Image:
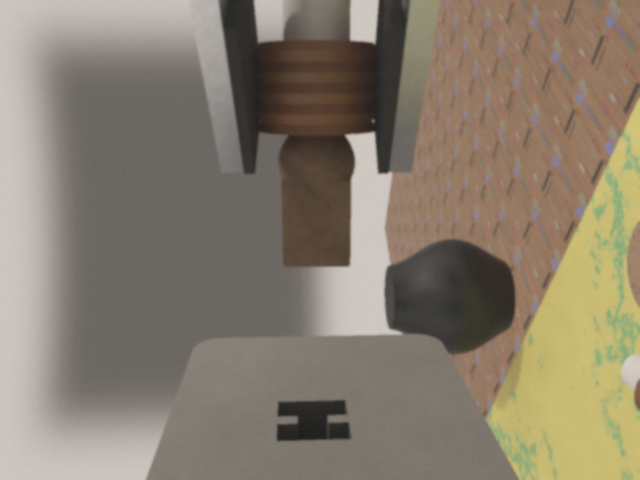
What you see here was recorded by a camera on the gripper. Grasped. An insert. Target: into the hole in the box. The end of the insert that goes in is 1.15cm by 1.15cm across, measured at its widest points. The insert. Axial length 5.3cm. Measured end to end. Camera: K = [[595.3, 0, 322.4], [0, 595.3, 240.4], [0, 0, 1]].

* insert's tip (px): x=317, y=257
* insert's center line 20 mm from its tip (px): x=316, y=145
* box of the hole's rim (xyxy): [276, 400, 350, 441]
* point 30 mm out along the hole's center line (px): x=312, y=263
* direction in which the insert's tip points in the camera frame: [0.00, 0.96, 0.26]
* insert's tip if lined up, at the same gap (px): x=312, y=266
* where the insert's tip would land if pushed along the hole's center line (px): x=317, y=404

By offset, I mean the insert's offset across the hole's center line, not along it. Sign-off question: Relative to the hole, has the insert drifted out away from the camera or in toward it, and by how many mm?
Out away from the camera, 5.1 mm

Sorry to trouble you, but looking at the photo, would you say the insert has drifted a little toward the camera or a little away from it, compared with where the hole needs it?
away

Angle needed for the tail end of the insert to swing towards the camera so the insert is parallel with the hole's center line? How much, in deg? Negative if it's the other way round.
0
